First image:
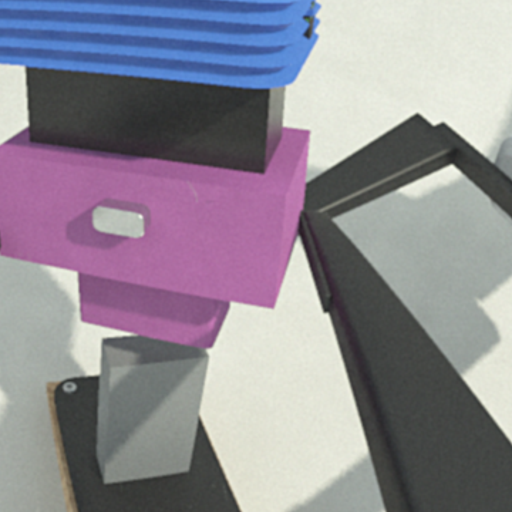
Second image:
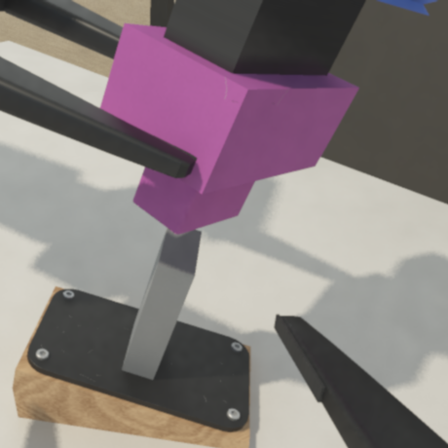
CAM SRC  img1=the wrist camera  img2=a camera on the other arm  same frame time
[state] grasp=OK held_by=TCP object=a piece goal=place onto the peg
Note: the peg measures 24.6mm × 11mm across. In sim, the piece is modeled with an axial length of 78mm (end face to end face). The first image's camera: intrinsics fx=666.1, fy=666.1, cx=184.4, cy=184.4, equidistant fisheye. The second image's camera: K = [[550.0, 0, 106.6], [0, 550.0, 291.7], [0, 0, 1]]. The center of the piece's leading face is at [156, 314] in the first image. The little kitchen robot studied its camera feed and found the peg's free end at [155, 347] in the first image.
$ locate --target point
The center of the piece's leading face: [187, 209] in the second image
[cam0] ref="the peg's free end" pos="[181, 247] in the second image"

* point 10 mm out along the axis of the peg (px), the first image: [158, 316]
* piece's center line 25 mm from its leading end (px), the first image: [156, 219]
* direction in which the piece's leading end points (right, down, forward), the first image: [-0.02, 0.91, 0.42]
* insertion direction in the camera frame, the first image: [-0.11, 0.88, 0.45]
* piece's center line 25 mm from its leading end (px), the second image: [222, 127]
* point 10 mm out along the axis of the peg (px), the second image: [191, 219]
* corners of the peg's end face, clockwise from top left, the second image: [168, 221], [201, 231], [195, 275], [157, 264]
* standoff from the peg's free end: 12 mm
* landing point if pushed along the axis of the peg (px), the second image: [175, 242]
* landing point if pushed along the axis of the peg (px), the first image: [152, 353]

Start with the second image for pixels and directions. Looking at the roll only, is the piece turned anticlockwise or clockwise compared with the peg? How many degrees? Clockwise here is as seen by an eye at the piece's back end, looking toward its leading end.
clockwise, 34 deg

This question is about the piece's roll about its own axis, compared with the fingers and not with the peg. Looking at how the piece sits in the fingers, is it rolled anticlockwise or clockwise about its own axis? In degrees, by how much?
clockwise, 17 deg

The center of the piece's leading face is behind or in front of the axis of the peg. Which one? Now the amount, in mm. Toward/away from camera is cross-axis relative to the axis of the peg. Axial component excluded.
behind, 1 mm

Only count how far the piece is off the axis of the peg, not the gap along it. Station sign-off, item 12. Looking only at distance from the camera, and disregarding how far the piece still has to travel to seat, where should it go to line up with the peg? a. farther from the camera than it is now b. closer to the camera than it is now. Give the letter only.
b

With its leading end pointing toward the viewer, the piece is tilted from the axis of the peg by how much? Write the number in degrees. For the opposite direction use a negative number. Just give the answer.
+4

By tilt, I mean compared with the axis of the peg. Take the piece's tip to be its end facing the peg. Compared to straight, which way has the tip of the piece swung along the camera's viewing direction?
Toward the camera

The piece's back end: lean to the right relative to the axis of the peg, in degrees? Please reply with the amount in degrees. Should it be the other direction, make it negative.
+3

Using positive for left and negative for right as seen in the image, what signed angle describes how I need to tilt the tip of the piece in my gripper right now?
-3°

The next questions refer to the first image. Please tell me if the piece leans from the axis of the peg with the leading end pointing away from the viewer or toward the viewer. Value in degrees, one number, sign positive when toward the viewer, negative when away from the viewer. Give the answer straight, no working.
+2

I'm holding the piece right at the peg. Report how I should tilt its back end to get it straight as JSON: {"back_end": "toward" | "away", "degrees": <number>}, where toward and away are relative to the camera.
{"back_end": "toward", "degrees": 2}

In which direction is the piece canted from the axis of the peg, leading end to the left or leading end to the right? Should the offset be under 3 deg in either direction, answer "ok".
right

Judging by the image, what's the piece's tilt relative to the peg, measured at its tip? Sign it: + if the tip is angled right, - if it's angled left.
5°
